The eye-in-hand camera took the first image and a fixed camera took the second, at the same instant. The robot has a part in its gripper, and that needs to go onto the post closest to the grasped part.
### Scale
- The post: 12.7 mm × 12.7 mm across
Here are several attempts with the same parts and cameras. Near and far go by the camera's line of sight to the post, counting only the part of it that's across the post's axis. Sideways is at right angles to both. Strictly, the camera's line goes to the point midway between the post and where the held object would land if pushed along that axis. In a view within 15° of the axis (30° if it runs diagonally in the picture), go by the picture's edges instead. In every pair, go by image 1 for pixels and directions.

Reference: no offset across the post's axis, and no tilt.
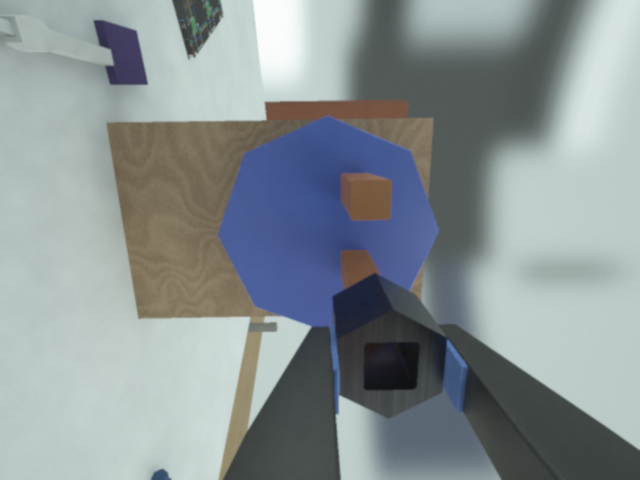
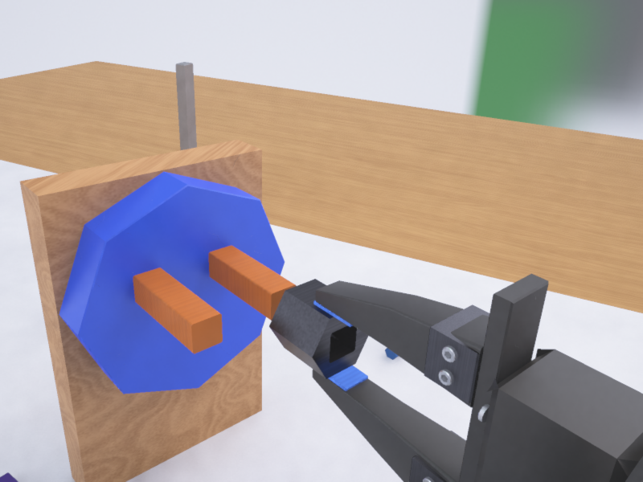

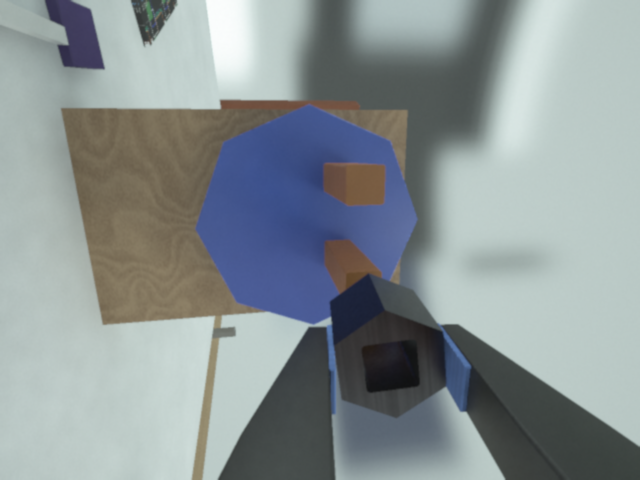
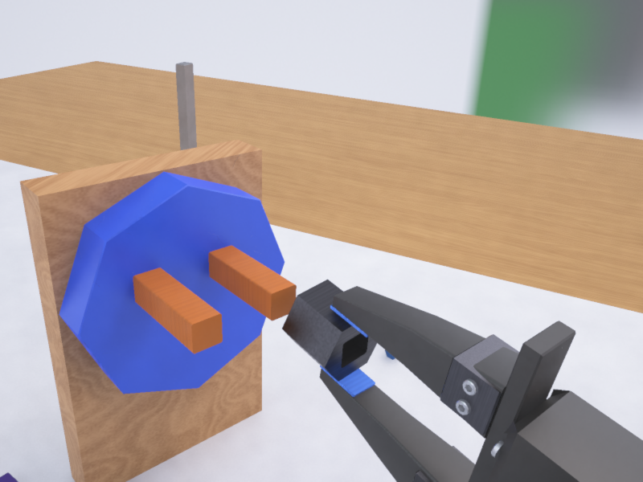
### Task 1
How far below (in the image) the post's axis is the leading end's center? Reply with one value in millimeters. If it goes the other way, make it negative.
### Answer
4.5

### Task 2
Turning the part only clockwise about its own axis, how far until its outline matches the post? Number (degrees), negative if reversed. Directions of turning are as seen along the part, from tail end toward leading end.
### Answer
8

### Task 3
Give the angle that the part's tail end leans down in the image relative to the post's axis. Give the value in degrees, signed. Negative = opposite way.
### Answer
0

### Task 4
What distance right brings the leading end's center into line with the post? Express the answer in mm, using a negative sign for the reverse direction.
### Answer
0.0

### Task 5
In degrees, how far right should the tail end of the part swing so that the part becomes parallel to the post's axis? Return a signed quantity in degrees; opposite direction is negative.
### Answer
8
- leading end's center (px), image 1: (373, 317)

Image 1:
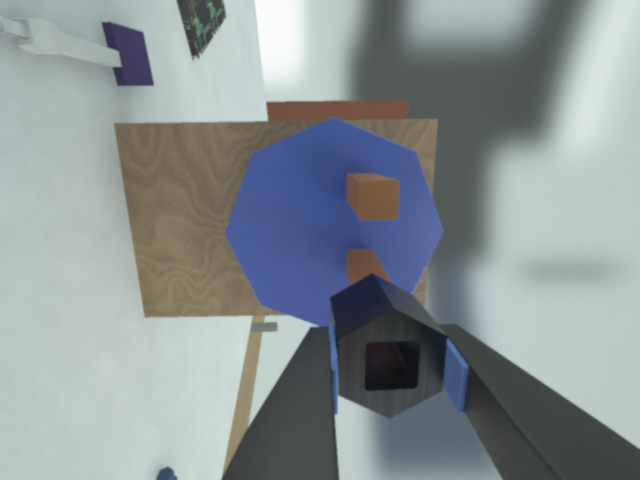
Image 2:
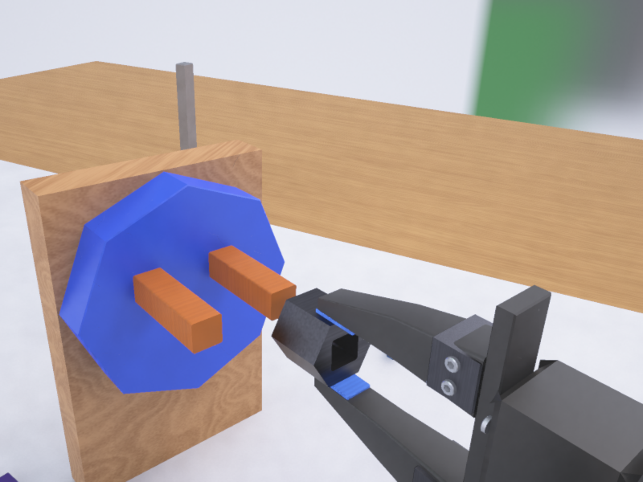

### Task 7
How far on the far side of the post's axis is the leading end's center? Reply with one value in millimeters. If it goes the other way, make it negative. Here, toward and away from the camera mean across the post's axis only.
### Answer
-1.3

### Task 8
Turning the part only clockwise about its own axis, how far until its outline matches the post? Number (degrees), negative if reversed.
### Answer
0

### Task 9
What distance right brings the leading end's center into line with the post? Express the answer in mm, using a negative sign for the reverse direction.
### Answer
3.3

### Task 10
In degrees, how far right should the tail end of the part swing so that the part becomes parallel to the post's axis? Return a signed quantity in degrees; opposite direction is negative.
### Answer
-3
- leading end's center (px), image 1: (370, 317)

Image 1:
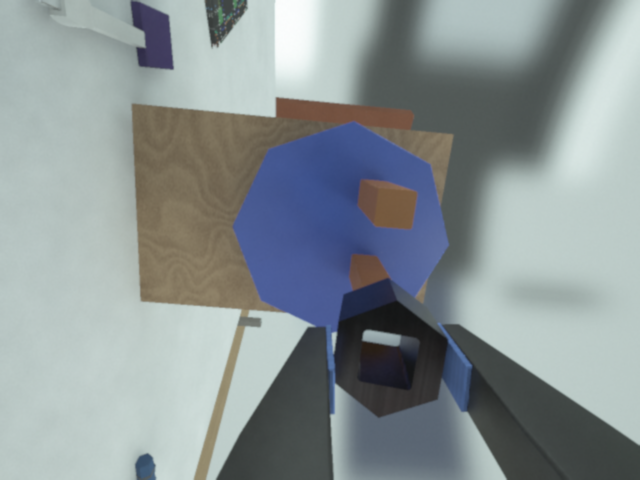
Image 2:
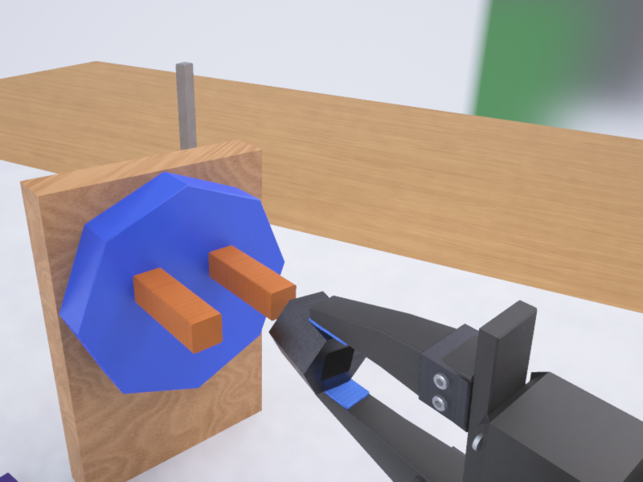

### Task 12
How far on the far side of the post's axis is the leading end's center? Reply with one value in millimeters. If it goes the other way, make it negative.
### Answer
-1.8

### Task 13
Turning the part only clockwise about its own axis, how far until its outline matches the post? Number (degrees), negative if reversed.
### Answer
-2

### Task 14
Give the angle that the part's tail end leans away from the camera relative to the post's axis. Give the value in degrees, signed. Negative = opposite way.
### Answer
-10

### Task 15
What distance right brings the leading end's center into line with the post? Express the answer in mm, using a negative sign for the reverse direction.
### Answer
1.7

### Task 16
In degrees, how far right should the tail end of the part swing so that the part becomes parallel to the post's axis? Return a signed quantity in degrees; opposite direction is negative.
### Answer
4
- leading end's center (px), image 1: (381, 323)

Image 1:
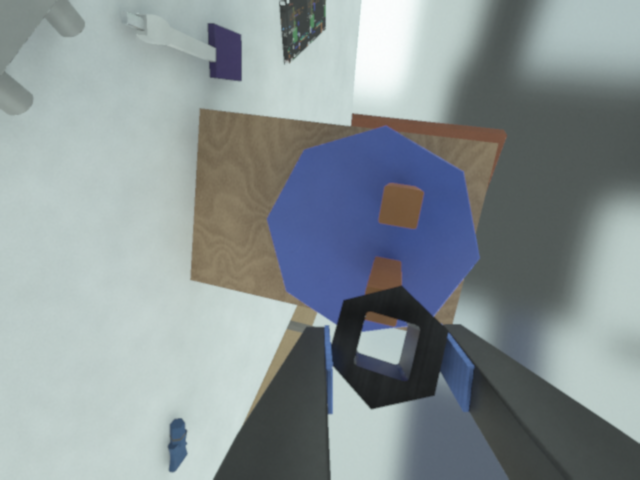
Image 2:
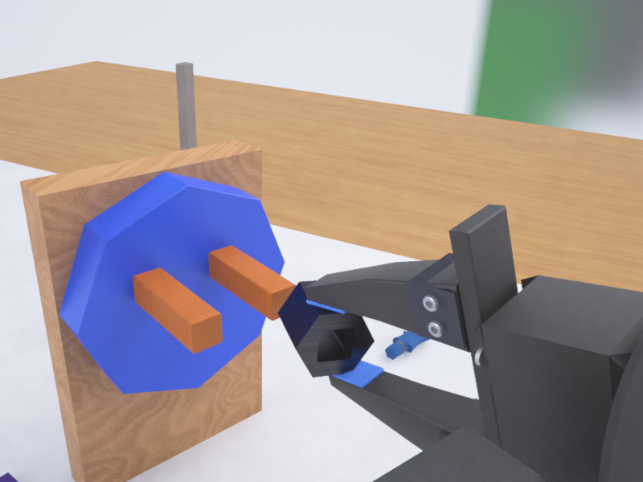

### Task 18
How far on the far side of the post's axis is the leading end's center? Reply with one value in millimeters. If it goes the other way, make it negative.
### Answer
4.5

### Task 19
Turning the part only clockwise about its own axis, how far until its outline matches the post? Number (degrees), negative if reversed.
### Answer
-4

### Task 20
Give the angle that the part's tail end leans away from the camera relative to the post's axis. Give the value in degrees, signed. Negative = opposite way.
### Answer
-23

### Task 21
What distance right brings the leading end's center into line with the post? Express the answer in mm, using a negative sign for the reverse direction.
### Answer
-1.6

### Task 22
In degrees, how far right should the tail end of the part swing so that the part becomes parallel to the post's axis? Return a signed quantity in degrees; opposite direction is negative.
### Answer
-2
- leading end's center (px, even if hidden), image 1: (382, 337)
